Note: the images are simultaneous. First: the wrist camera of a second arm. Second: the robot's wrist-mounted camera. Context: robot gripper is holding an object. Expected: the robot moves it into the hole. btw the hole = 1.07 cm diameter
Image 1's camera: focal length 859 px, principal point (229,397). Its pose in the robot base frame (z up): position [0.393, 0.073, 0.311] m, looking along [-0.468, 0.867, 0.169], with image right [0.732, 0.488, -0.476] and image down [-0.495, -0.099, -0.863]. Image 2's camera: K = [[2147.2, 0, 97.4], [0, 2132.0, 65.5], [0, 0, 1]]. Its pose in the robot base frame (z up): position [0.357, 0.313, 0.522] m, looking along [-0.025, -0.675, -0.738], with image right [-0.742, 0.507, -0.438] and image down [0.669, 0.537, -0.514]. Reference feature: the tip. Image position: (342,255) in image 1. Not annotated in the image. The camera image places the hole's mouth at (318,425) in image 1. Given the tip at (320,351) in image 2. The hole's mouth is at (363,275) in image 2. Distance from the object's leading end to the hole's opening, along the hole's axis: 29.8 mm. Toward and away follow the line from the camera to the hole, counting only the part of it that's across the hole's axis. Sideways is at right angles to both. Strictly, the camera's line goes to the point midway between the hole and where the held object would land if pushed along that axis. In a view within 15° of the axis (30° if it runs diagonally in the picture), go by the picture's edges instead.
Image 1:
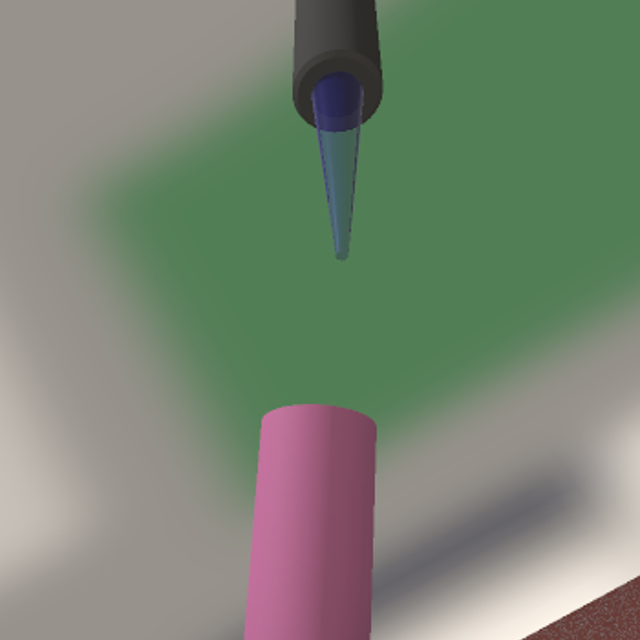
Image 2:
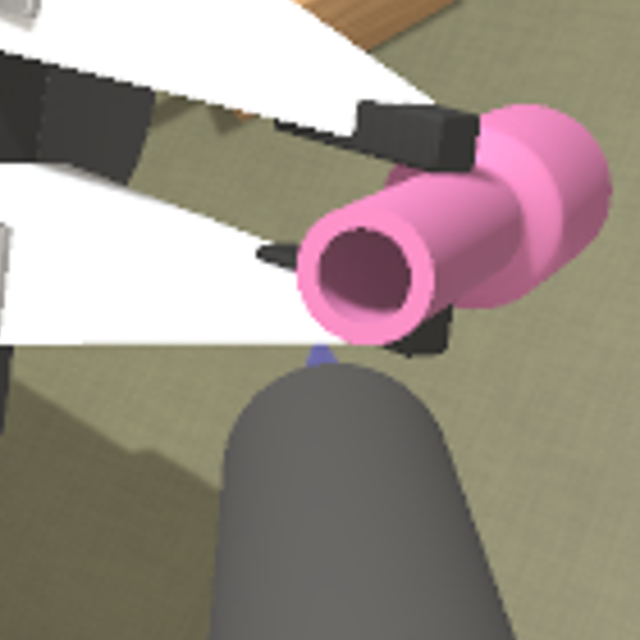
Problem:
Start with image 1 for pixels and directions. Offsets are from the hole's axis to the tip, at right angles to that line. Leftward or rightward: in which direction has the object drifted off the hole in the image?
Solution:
Rightward
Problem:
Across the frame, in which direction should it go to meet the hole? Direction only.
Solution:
left
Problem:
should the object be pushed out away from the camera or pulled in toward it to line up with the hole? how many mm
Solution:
pulled in toward the camera, 4 mm
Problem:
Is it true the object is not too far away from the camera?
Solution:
No
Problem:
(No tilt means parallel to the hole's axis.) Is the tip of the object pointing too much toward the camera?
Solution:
Yes
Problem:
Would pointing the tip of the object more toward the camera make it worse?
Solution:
Yes
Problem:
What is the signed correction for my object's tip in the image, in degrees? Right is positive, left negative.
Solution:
-2.7°
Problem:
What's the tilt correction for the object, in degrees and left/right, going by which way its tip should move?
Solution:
2.7° left
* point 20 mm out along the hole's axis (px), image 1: (325,297)
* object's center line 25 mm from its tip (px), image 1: (339,161)
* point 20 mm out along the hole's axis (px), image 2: (310,304)
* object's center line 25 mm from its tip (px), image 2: (327,408)
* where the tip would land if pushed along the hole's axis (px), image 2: (399,302)
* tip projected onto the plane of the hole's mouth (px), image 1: (333,437)
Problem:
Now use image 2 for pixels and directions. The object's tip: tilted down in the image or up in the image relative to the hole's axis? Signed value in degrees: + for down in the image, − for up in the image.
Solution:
-9.8
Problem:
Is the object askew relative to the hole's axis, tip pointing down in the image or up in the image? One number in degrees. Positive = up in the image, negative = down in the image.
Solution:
9.8
